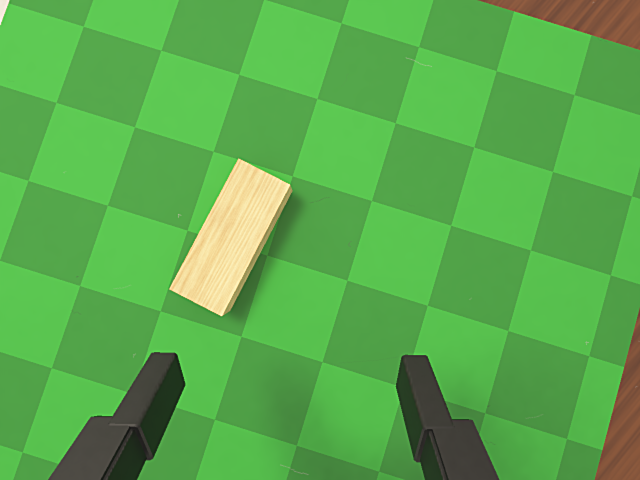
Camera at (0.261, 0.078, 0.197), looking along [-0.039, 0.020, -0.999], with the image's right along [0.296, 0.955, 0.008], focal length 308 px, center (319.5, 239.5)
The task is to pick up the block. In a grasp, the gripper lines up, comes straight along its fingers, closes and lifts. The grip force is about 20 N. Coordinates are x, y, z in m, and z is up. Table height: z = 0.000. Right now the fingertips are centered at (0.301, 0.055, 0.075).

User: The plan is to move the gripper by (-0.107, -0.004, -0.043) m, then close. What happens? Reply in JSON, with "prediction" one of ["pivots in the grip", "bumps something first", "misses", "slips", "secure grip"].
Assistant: {"prediction": "misses"}
